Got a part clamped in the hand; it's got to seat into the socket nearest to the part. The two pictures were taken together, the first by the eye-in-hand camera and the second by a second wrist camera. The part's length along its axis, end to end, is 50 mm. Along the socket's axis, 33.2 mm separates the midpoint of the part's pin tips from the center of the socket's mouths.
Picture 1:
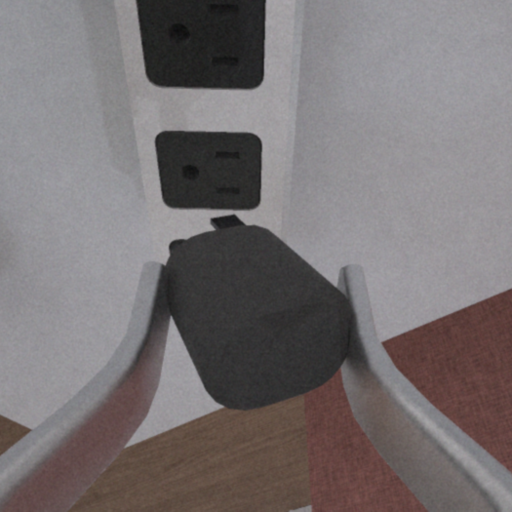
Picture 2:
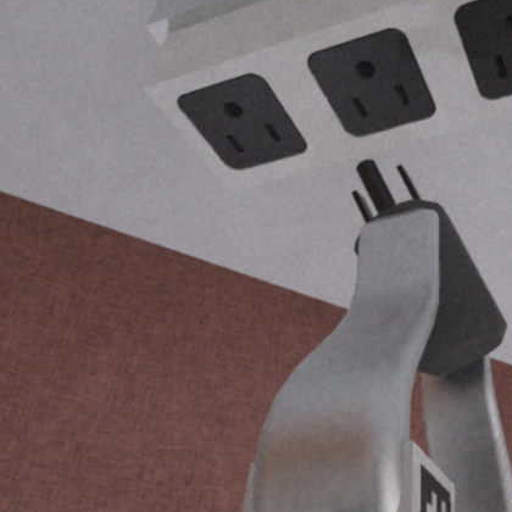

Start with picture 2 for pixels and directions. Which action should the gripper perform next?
Swing the part's back end 27° to the left and 12° toward the viewer, pivoting on its leading end. Move the part 2 mm to the left. Then slide it straight in.
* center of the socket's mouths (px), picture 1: (210, 173)
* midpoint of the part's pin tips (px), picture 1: (204, 246)
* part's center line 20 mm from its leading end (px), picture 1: (229, 280)
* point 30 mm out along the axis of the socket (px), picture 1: (201, 241)
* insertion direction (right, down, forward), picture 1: [-0.02, -0.66, 0.75]
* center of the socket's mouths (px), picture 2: (373, 87)
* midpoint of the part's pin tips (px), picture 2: (372, 174)
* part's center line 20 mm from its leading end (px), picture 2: (407, 242)
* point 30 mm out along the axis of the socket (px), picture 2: (367, 163)
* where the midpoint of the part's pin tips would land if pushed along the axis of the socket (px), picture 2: (379, 88)
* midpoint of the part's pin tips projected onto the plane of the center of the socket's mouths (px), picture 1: (213, 169)

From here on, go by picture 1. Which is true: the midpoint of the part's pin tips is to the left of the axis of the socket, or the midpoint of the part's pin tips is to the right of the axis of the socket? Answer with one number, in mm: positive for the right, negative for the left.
1

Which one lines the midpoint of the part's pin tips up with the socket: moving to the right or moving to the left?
left
